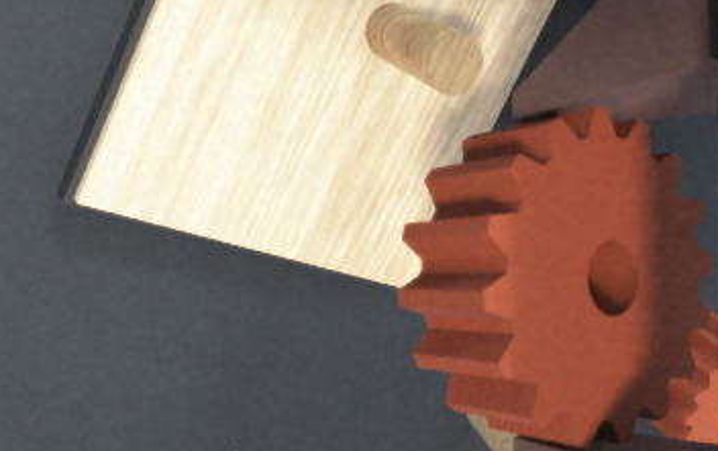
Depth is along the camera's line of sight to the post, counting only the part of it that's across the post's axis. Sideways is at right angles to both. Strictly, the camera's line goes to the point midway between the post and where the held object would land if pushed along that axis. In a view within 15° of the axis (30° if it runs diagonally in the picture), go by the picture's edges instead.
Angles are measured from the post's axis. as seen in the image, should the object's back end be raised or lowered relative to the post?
it should be lowered.
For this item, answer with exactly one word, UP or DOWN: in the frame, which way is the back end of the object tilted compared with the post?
UP
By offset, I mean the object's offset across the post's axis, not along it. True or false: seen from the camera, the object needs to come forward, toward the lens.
True
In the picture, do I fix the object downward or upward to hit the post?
Fix it upward in the picture.
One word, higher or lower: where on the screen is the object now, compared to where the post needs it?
lower
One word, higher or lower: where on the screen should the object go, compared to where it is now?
higher
